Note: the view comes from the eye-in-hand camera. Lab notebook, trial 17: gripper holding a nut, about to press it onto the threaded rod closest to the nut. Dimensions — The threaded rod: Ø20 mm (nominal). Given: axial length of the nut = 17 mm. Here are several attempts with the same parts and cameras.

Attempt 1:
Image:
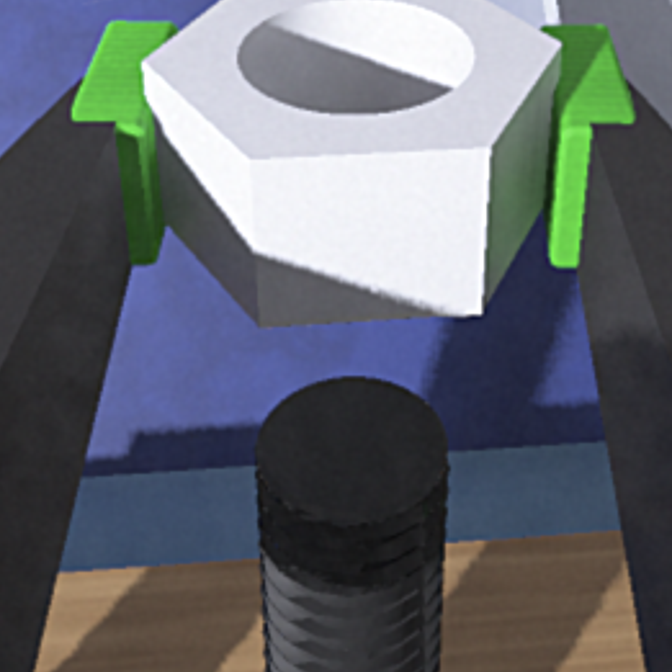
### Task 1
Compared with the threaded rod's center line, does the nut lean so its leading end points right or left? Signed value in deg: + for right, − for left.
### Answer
0
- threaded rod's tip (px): (352, 438)
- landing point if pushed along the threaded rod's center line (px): (357, 400)

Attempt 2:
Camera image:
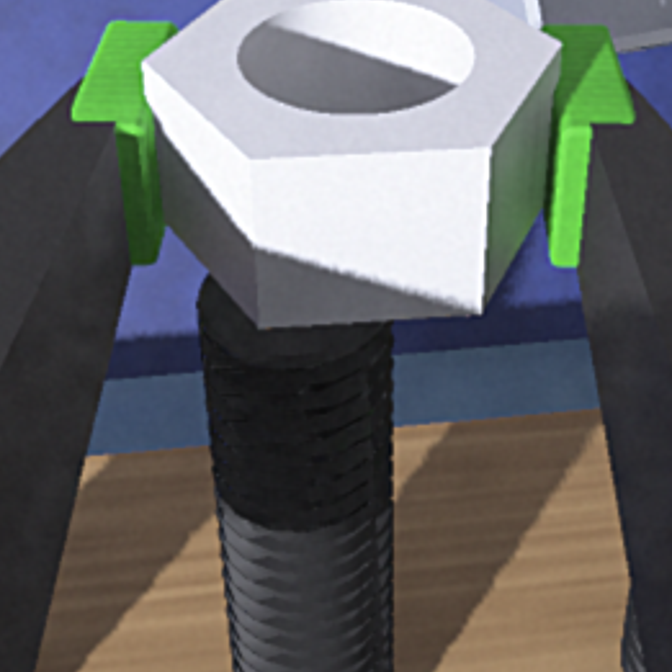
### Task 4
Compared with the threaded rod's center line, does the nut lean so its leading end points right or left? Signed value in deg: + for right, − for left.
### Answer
0
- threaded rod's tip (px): (294, 289)
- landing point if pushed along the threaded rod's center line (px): (358, 289)

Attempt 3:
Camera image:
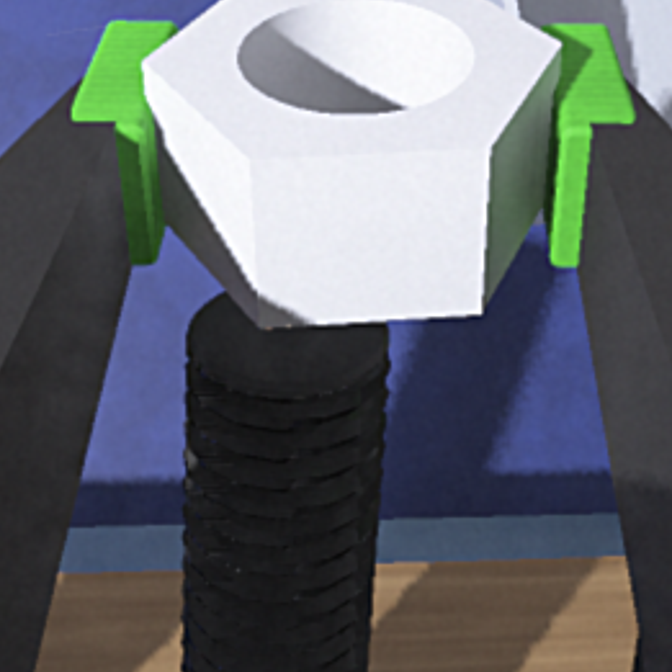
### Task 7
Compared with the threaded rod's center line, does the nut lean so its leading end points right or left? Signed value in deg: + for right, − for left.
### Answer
3
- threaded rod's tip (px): (289, 326)
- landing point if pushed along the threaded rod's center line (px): (351, 308)

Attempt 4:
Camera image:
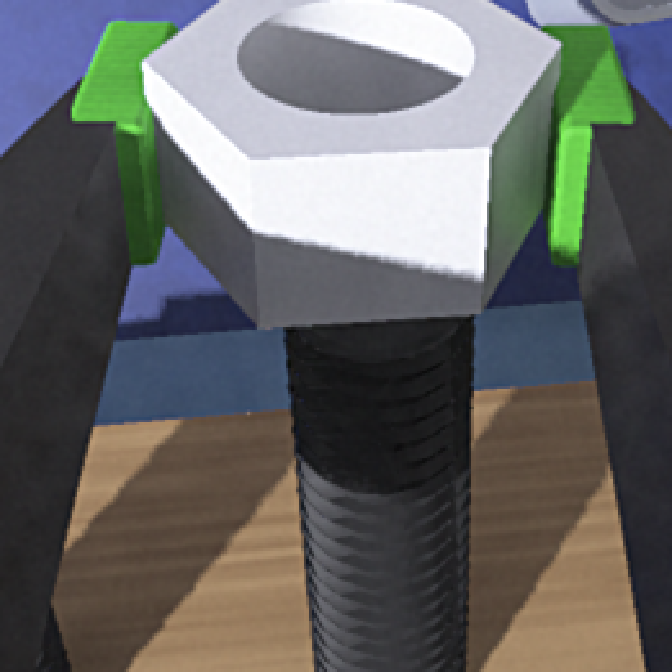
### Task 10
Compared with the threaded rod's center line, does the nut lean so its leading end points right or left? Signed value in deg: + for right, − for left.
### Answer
-2
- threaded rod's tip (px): (377, 280)
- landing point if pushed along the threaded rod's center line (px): (360, 285)

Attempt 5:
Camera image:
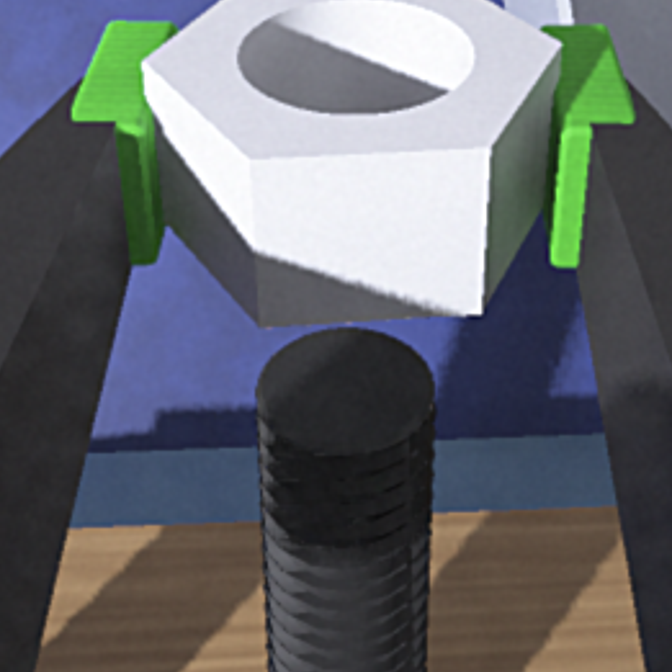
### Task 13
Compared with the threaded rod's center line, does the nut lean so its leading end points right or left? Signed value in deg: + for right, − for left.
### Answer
0
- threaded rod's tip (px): (345, 381)
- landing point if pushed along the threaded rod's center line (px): (357, 411)

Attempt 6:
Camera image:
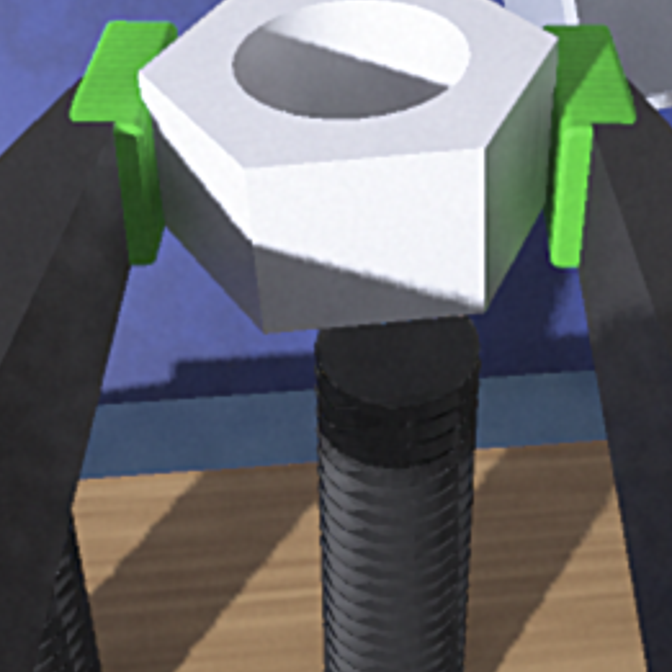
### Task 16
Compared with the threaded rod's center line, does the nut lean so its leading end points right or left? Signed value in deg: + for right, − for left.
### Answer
3
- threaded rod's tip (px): (397, 338)
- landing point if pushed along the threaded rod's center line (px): (362, 428)

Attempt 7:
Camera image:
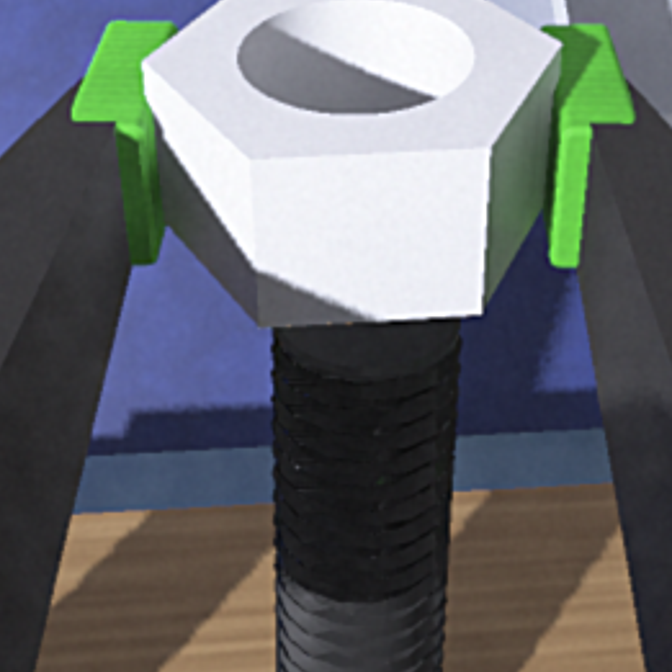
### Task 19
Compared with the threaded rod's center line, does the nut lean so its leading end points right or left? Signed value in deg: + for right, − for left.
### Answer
1
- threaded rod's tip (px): (367, 310)
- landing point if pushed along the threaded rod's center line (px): (355, 326)

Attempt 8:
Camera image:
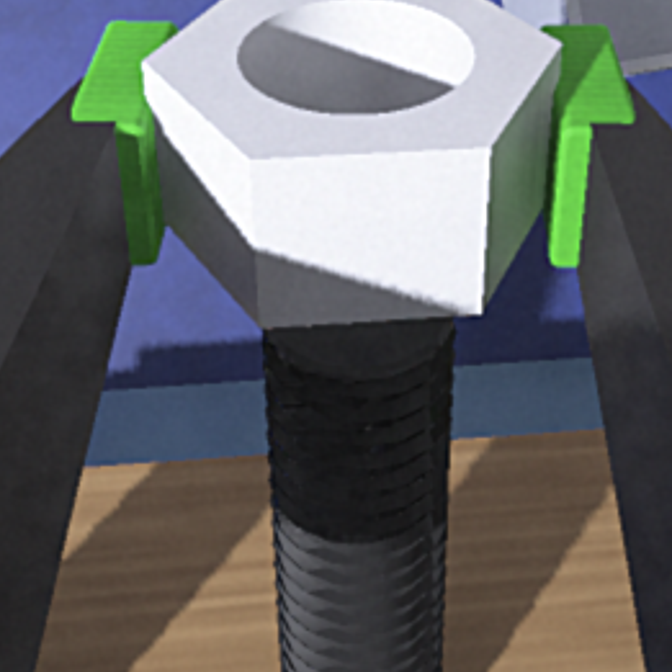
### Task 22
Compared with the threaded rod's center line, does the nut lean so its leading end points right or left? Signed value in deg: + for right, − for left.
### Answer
0
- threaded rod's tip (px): (358, 302)
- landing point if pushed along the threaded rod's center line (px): (358, 302)
